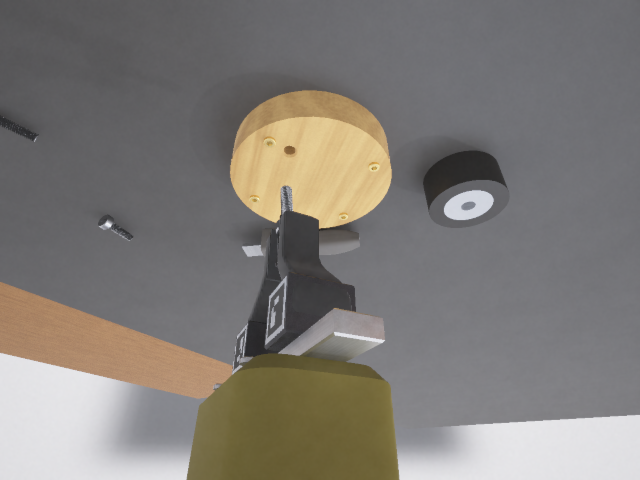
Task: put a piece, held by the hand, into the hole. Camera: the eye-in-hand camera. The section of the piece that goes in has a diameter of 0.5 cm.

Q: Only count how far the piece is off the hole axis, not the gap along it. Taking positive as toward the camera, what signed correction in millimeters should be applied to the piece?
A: -1 mm
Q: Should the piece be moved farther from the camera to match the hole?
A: Yes
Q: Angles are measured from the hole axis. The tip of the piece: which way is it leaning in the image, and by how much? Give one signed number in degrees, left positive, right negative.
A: 4.6°
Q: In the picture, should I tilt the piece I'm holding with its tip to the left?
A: No
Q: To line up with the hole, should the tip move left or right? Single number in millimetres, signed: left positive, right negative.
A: -1
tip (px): (286, 189)
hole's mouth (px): (289, 151)
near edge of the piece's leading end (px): (286, 185)
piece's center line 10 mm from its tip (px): (286, 207)
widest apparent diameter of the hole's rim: 12 px
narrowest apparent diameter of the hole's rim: 9 px
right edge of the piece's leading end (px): (291, 189)
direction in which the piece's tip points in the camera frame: [-0.08, -0.83, 0.55]
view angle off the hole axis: 43.1°
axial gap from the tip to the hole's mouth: 24 mm
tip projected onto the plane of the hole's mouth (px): (288, 149)
